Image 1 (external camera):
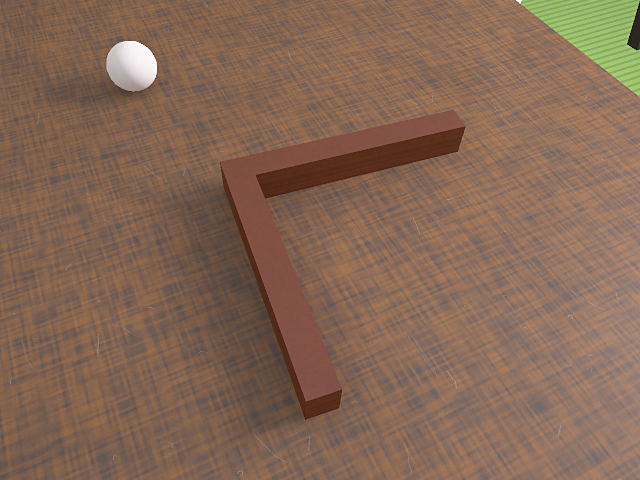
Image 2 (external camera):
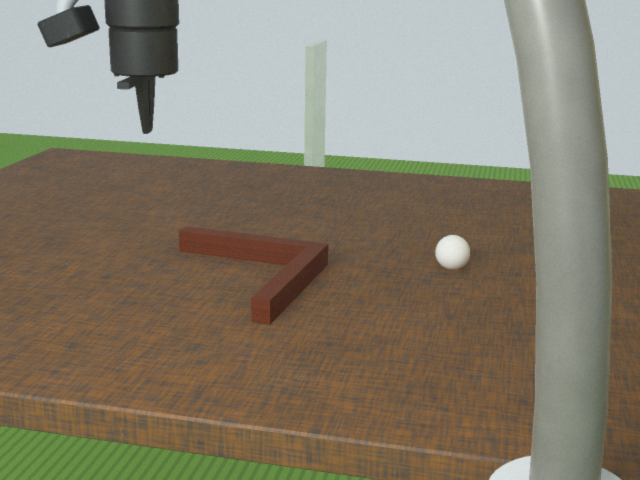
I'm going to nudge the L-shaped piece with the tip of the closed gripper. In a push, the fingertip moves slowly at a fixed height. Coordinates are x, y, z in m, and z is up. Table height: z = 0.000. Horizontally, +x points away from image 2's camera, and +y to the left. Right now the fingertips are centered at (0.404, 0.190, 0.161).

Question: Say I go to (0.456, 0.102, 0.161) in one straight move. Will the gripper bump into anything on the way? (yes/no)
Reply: no
